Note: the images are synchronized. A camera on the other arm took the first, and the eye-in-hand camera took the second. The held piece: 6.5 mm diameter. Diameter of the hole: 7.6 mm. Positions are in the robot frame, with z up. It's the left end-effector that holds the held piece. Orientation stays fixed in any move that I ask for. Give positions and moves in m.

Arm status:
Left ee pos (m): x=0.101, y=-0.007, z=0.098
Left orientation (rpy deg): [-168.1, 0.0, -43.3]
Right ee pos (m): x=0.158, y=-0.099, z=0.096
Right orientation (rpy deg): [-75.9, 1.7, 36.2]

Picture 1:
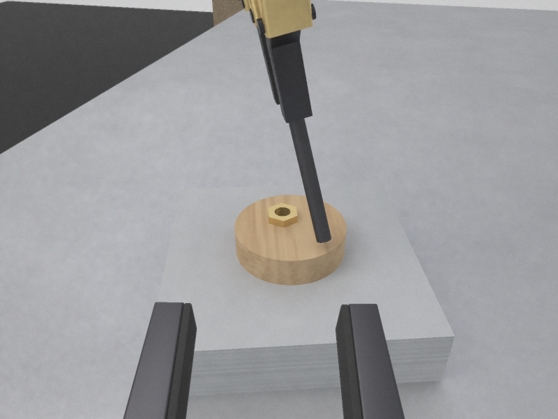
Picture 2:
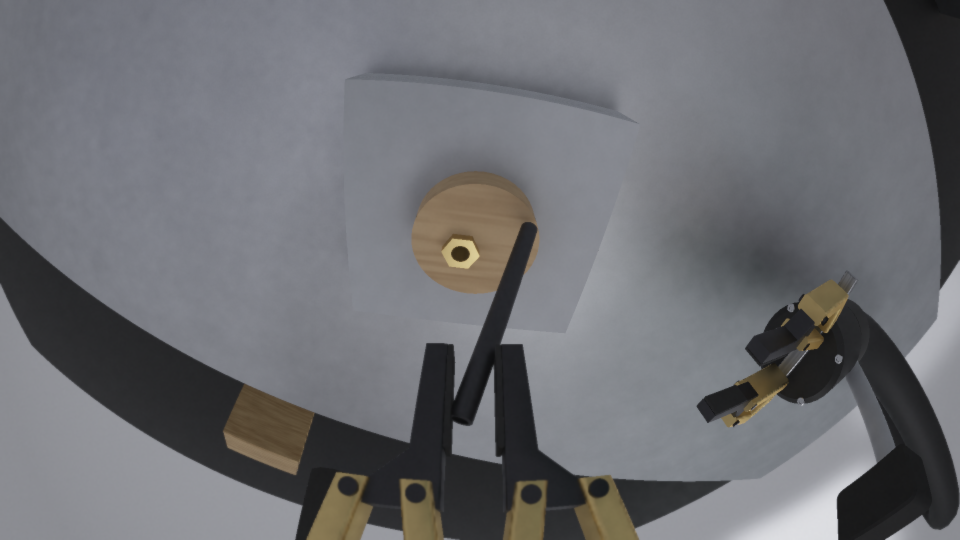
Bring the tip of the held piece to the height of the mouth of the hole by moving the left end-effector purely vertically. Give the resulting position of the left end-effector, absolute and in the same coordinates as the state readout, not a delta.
x=0.101, y=-0.007, z=0.097
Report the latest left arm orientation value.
[-168.1, 0.0, -43.3]
